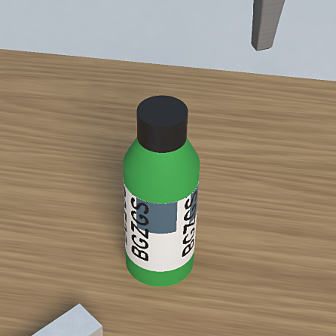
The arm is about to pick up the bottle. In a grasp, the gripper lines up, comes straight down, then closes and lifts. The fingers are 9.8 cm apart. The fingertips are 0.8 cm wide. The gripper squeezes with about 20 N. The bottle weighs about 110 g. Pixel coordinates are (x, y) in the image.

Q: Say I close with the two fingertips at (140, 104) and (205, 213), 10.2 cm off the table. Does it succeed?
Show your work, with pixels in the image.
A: Way in: clear.
The fingers overlap it by 2.1 cm from their tips.
Width at the pads: 3.2 cm
Once gripped, the pads press on it about 15° from head-on.
Weight: about 110 g
Center of mass: (160, 201), 0.0 cm horizontally from the middle of where it's gripped
The pads can hold that.
Answer: Yes
